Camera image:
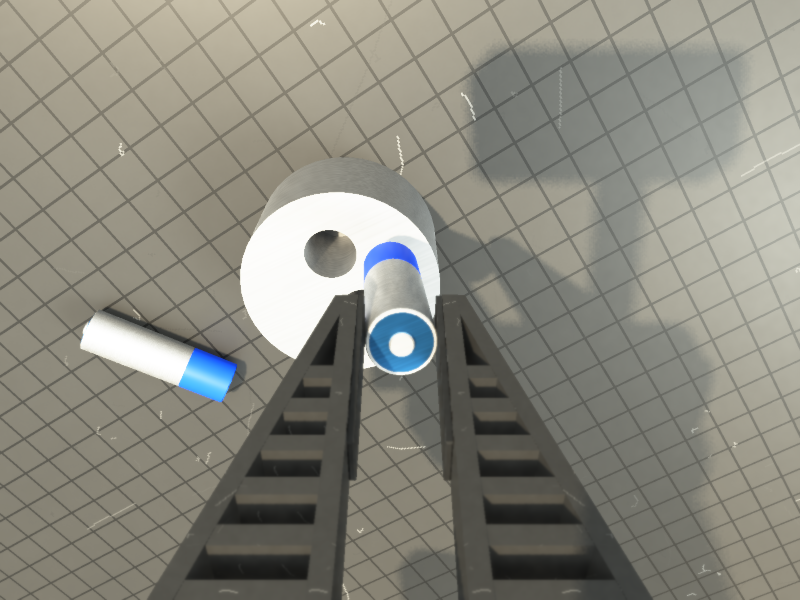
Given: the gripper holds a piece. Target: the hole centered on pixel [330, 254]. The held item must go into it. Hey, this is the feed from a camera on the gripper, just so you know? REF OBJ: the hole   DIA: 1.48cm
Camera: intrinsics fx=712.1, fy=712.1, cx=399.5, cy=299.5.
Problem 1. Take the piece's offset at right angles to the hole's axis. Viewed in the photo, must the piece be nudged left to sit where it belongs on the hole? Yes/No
Yes

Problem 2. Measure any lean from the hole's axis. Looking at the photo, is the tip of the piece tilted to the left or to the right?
To the left.

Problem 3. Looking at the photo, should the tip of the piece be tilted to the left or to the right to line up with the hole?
To the right.

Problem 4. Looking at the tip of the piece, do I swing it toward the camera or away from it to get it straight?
Toward

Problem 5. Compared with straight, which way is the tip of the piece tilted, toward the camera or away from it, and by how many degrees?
Away from the camera, 9°

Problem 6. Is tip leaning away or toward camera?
away

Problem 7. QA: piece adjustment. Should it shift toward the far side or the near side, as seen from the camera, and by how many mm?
Far side, 4.5 mm
